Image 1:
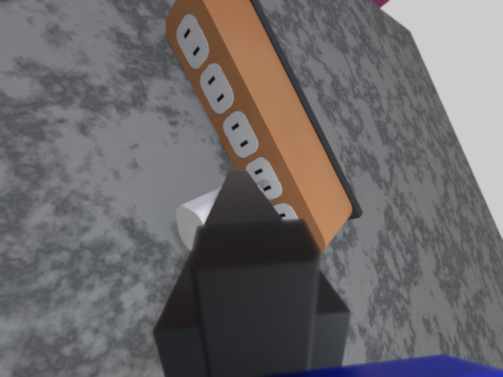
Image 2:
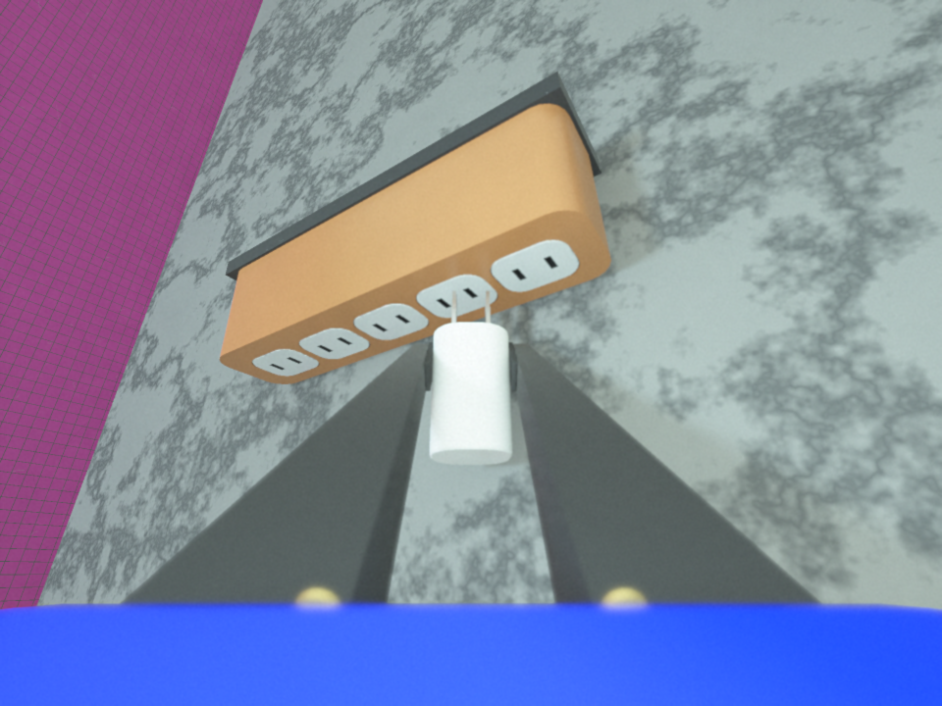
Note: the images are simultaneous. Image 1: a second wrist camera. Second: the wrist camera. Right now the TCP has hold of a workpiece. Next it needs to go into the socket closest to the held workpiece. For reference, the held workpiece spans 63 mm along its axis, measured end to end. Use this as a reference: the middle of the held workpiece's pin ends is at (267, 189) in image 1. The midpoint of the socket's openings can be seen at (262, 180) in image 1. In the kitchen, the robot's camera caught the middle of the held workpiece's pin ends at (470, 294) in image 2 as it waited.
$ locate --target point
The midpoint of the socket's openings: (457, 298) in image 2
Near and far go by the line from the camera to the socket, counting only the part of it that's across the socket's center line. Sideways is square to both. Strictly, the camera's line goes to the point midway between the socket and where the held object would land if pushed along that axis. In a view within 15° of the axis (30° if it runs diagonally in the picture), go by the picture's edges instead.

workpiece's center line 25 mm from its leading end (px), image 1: (242, 203)
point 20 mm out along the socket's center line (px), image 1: (244, 191)
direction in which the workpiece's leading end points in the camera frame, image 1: [0.63, -0.32, 0.70]
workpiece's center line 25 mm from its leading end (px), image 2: (470, 352)
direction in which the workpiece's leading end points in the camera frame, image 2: [0.00, -0.91, 0.42]
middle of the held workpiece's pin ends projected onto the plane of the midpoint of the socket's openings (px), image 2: (470, 291)
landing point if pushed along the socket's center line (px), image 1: (268, 188)
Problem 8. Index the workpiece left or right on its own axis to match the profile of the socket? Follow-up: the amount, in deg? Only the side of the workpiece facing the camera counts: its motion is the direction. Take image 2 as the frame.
32° left
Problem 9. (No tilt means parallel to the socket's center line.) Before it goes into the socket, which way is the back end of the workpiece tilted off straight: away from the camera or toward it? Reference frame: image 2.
The back end is tilted 2° away from the camera.
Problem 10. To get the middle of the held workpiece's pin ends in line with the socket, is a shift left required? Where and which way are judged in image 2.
yes
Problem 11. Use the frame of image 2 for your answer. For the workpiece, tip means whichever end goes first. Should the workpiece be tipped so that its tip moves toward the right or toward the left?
Its tip should move toward the left.
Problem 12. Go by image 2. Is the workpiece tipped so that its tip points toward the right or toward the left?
Its tip points toward the right.
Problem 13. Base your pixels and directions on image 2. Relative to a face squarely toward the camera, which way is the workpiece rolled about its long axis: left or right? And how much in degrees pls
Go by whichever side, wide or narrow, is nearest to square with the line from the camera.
0°
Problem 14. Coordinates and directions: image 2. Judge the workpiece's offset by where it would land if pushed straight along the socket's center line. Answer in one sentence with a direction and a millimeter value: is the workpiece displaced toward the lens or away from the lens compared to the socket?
It is displaced 4.6 mm toward the lens.
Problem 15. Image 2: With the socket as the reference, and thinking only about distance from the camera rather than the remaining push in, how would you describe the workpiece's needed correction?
Further from the camera
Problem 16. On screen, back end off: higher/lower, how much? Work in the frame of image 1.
Higher, 3°
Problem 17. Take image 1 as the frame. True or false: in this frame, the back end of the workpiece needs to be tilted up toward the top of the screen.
False
